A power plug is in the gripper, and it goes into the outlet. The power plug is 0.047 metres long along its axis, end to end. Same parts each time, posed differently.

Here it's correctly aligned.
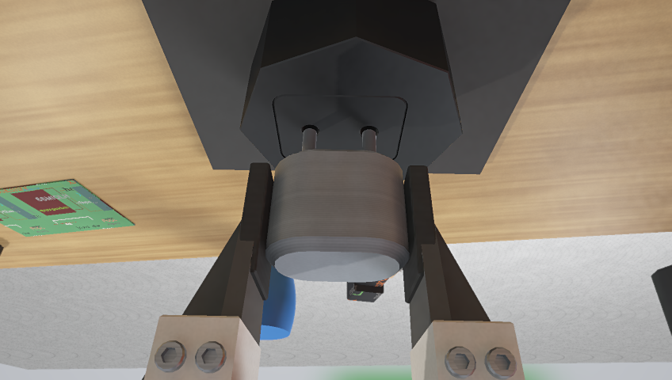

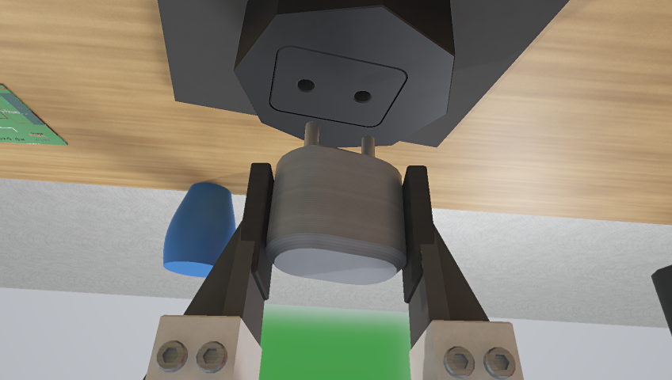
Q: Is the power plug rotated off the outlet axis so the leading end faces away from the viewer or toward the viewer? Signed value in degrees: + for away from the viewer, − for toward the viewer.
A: 6

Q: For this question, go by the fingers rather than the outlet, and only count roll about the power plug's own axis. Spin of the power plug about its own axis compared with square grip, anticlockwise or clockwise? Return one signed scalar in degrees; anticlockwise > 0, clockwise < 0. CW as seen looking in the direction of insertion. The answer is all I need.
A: -19

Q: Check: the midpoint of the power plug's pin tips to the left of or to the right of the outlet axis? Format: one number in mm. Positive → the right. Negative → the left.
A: 3

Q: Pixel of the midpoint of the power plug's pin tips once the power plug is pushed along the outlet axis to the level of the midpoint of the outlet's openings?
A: (342, 100)

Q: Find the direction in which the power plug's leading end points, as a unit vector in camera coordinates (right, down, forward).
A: [0.03, -0.85, 0.53]

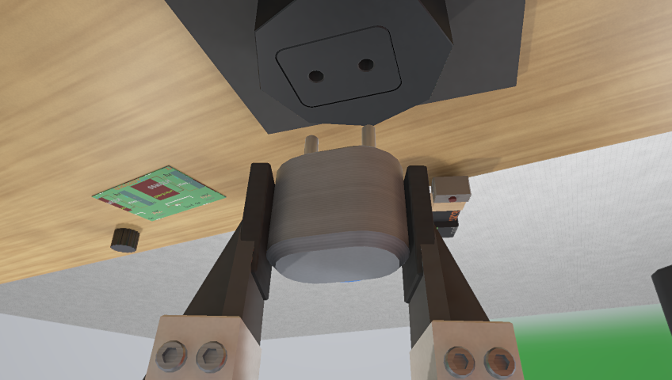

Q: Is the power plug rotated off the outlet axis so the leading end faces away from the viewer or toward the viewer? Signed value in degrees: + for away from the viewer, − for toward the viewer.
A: 6

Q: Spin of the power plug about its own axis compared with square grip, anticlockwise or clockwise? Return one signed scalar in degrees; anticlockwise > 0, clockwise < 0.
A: 17

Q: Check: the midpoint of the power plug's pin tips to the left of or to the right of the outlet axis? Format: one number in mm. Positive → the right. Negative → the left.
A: -1

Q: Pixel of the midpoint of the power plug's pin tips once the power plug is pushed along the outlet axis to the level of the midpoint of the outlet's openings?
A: (338, 65)

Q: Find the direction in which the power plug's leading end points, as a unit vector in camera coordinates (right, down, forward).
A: [0.02, -0.83, 0.56]
